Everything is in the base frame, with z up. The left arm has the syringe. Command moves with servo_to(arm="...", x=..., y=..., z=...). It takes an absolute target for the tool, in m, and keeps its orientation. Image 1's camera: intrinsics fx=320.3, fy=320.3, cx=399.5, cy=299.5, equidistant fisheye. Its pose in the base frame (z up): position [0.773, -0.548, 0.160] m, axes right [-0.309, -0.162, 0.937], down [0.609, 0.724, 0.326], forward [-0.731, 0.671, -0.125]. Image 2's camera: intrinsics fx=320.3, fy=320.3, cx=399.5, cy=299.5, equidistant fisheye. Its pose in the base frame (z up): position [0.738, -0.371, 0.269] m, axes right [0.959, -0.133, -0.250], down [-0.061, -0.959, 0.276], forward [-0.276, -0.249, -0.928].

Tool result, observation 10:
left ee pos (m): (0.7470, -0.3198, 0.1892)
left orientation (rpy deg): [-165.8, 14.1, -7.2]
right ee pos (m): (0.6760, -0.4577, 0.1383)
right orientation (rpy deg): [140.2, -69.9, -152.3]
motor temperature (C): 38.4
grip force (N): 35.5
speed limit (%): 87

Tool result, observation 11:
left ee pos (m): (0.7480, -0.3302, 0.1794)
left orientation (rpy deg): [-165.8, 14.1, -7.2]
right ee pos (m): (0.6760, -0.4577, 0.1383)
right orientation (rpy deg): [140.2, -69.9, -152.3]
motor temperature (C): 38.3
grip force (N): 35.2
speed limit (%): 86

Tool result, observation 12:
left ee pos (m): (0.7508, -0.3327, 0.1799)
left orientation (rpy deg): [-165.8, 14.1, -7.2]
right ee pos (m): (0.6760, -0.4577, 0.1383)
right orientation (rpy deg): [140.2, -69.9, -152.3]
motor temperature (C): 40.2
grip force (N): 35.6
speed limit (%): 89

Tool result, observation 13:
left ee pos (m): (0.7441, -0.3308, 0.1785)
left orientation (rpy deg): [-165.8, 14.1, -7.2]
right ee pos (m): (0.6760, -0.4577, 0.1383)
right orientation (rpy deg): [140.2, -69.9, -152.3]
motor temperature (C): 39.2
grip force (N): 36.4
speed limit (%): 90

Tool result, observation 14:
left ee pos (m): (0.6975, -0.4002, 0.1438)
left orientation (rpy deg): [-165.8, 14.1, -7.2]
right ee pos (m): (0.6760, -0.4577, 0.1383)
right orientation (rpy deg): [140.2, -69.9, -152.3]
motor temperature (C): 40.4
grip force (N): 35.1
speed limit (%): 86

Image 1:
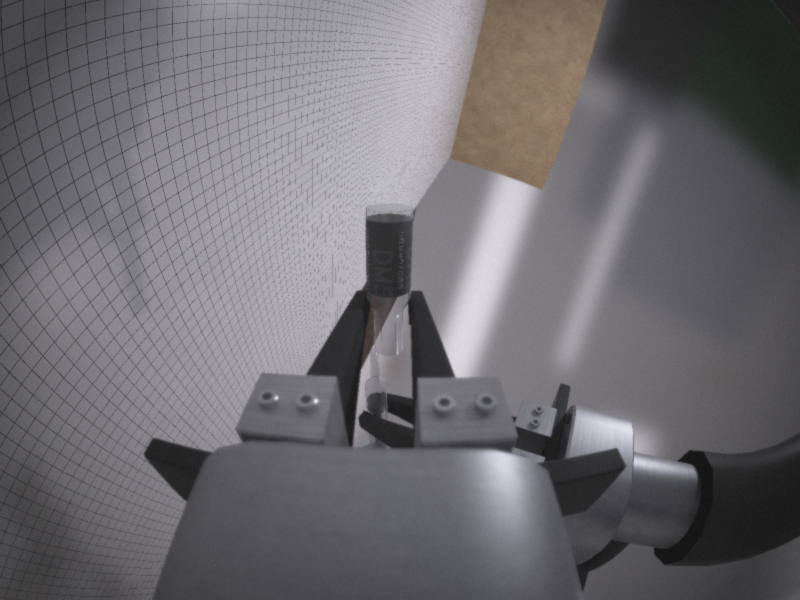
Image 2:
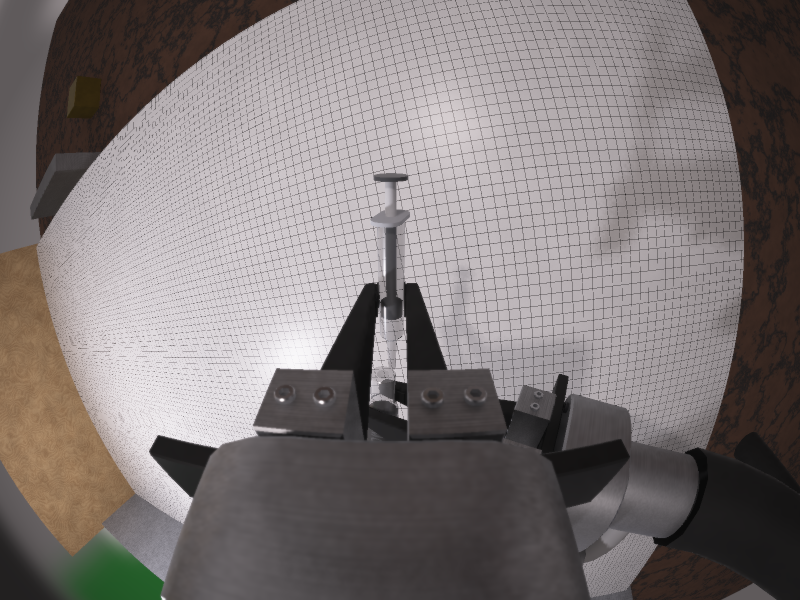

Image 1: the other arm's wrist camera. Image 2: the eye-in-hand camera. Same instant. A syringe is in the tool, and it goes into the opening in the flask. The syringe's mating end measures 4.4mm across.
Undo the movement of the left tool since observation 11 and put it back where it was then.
servo_to(arm="left", x=0.7480, y=-0.3302, z=0.1794)
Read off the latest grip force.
35.1 N
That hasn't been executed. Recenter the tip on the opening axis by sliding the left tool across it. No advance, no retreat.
servo_to(arm="left", x=0.6946, y=-0.4008, z=0.1493)
